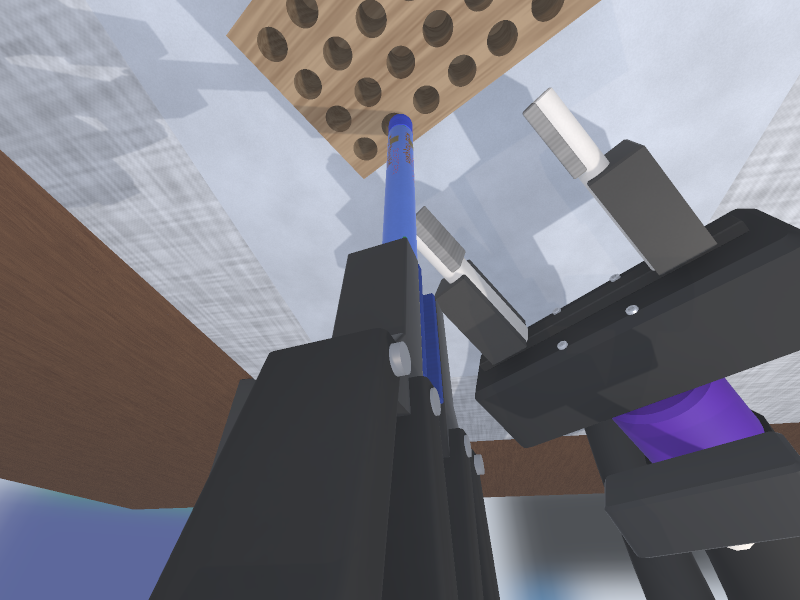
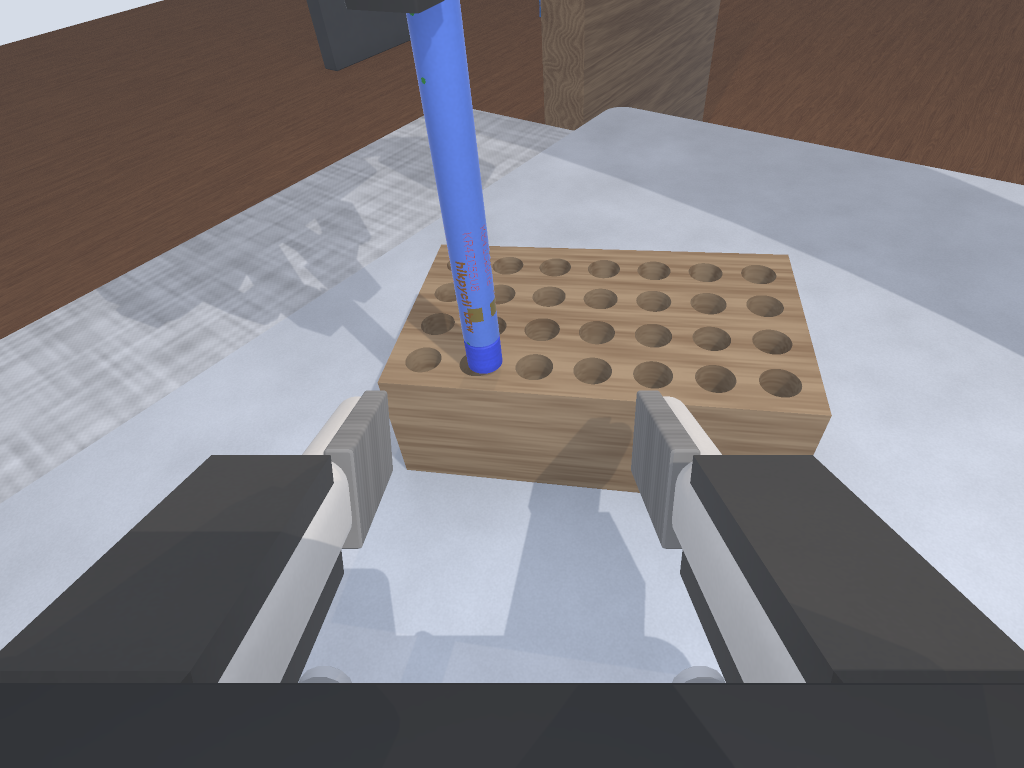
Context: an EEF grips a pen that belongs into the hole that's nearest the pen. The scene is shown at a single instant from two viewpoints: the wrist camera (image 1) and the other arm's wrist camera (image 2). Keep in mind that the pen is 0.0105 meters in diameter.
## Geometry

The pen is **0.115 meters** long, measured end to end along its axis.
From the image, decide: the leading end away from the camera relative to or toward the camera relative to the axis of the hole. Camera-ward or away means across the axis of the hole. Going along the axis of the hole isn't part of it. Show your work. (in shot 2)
Shot 2: leading end at (485, 363), hole at (477, 363)
Shot 1: leading end at (400, 125), hole at (394, 125)
Let g be the gap along the axis, d the offset away from shot 2's camera, and s the offset to the right in shot 2
s ≈ 2.3 mm
In shot 2 it looks -0.6 mm out along the axis: 0.74 g + 0.68 d - 0.01 s = -0.6
In shot 1 it looks 2.8 mm across the axis (right is positive): -0.86 d + 0.52 s = 2.8
Solving: g = 0.9 mm, d = -1.9 mm
=> toward
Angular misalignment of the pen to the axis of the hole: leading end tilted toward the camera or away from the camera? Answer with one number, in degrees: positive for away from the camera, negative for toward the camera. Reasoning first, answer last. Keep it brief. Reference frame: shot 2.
Leading end at (485, 363)
50 mm back along its center line: (463, 214)
If it were straight, that would be at (463, 214)
The difference has a component of 0.0 px away from the camera
At about 2.06 px/mm, that's 0.0 / 2.06 = 0.0 mm
Its tail end leans asin(0.0 / 50) = 0° that way
=> 0
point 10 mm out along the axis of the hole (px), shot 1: (393, 136)
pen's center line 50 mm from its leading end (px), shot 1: (400, 189)
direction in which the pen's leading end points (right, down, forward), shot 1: [0.01, -0.77, 0.64]
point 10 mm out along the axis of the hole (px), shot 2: (473, 338)
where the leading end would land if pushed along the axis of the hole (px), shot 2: (485, 366)
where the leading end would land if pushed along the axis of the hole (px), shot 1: (400, 124)
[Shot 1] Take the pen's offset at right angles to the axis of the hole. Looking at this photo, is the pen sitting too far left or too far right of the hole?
It's sitting too far right.
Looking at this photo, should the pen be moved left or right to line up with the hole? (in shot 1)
It should be moved left.
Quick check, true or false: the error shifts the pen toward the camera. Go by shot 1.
True
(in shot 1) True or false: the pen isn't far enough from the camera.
True
